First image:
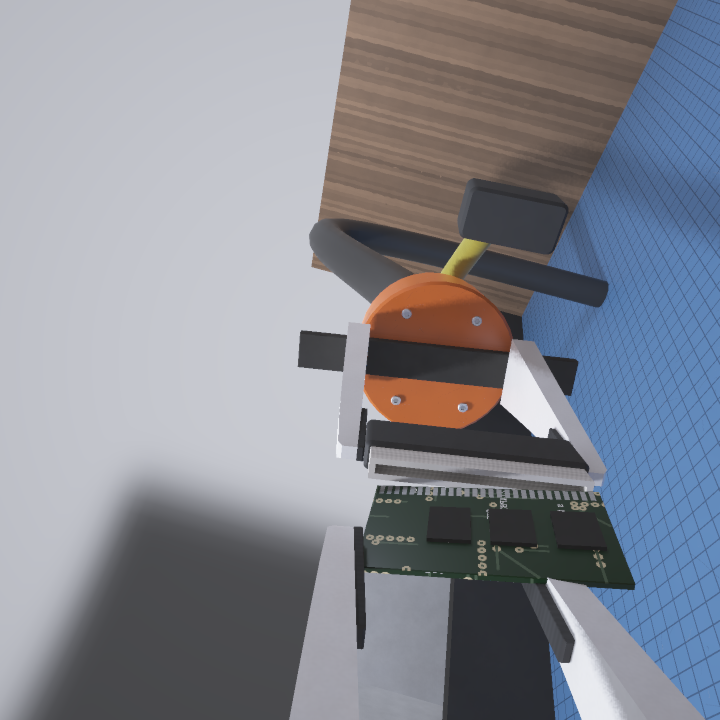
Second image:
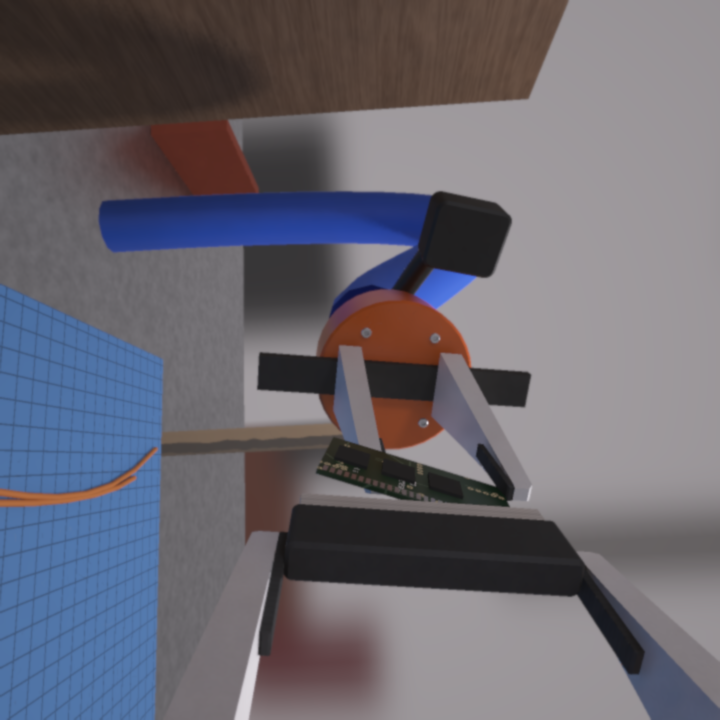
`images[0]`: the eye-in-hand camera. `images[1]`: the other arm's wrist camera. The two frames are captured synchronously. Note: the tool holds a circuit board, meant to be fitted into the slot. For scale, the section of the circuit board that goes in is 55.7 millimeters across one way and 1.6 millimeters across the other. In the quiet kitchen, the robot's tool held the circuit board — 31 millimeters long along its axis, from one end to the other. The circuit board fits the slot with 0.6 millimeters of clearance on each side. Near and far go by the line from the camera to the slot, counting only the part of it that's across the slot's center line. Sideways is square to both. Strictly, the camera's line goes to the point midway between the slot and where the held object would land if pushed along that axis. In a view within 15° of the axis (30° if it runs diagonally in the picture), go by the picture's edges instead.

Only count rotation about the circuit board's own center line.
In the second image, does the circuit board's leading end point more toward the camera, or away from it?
toward
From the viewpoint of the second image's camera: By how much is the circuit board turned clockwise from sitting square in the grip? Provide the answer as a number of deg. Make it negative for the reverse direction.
11
